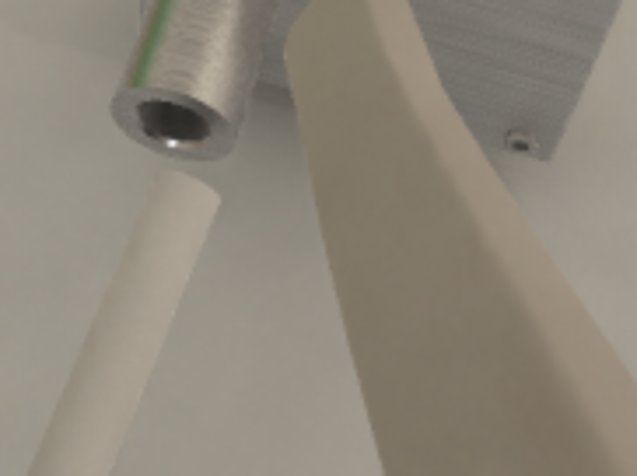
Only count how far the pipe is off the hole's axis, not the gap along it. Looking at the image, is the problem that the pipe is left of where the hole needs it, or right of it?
It's right of it.

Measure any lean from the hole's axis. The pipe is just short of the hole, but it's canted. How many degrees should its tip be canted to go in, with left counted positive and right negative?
+5°

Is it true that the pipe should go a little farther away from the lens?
No

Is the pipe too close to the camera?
No.

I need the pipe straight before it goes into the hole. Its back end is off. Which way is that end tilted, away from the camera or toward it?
Away from the camera.

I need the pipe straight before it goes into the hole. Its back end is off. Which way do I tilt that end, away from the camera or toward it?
Toward the camera.

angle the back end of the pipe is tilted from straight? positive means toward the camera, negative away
-9°
